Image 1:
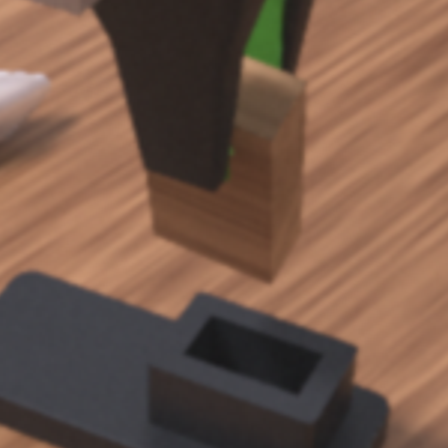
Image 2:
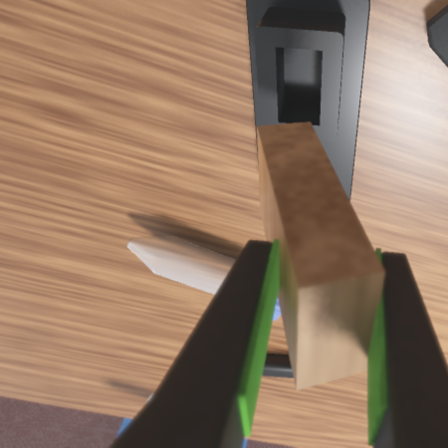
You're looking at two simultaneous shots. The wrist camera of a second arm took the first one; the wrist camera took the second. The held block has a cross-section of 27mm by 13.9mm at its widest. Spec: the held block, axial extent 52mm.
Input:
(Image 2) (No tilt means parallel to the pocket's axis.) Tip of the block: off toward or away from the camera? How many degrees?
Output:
Away, 10°

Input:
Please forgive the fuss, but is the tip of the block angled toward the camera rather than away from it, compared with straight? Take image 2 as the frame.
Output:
No
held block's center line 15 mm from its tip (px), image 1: [225, 195]
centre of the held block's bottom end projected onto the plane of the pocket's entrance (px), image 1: [222, 343]

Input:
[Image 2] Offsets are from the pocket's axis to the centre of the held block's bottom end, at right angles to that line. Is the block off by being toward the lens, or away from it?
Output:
Away from the lens, 7.3 mm.

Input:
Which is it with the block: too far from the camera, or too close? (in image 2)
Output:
Too far from the camera, 7.3 mm.
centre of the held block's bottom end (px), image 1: [227, 233]
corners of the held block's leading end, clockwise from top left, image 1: [184, 183], [301, 232], [271, 286], [153, 235]

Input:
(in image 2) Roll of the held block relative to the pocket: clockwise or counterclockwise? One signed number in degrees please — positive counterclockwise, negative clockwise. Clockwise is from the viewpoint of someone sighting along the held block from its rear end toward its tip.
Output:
-1

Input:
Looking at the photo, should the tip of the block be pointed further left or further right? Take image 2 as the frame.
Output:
It should be pointed further right.

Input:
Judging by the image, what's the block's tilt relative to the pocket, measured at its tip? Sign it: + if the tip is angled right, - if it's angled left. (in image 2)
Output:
-17°
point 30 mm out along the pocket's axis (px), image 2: [284, 142]

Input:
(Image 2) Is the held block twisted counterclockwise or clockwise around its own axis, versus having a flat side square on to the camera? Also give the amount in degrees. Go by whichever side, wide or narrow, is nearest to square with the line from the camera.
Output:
clockwise, 14 degrees
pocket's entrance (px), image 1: [253, 354]
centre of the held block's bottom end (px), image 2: [284, 167]
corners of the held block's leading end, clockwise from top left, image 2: [256, 125], [310, 121], [307, 202], [260, 209]
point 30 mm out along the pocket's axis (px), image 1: [260, 249]
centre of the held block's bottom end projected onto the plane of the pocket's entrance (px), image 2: [299, 108]
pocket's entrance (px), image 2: [299, 88]
